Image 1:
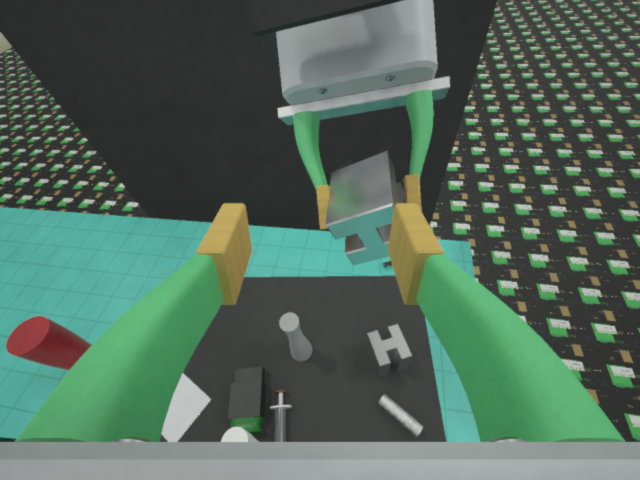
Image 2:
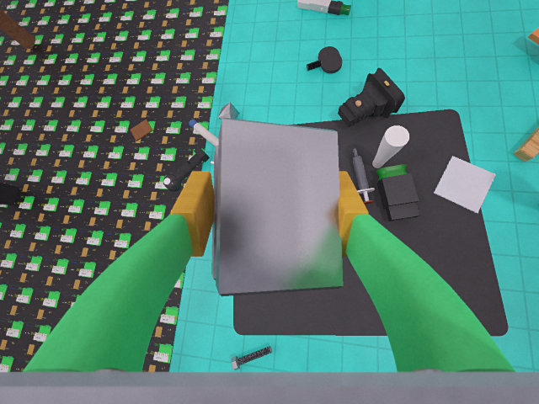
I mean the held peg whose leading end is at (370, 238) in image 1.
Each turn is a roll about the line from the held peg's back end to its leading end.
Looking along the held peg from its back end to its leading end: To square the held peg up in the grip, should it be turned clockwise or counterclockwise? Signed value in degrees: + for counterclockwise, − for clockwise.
16
